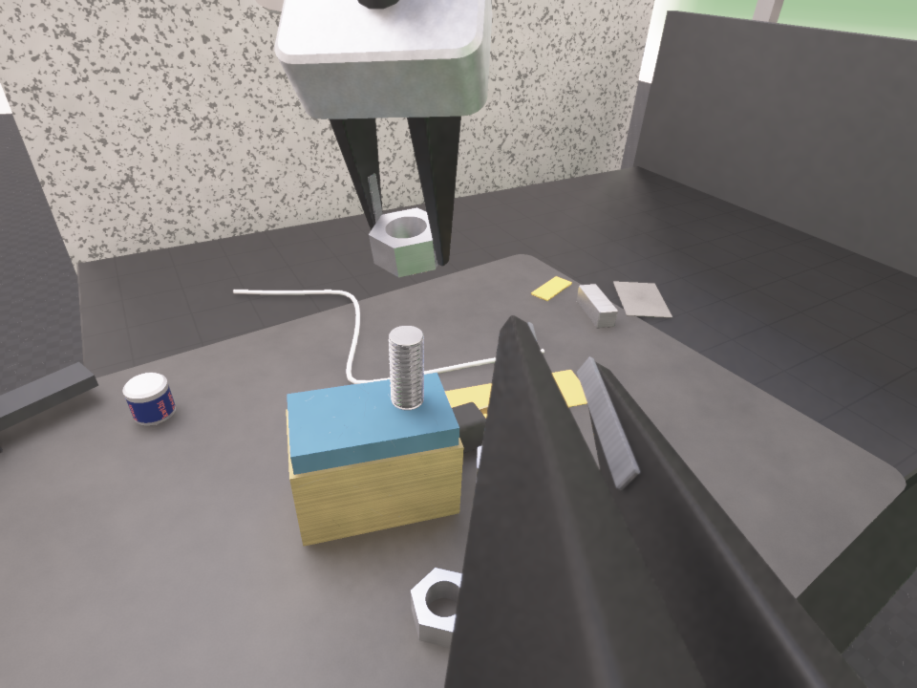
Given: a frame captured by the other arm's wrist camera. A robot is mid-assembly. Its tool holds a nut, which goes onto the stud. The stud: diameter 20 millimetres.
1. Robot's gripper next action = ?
Tilt the nut's top 6° right and 8° farther from the camera, pivoting on its lower end. Move the nut 0.27 cm left and 0.19 cm closer to the camera. Then slide it straight on.
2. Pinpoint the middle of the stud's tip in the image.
x=406, y=334
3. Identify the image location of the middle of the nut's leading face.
x=410, y=256
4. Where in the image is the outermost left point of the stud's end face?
x=389, y=334
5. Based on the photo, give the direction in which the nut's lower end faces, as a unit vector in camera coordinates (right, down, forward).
[0.06, 0.73, 0.68]
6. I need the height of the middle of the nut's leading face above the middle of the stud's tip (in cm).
4.66
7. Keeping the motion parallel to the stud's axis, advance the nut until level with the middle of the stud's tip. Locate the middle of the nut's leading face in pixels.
x=411, y=332
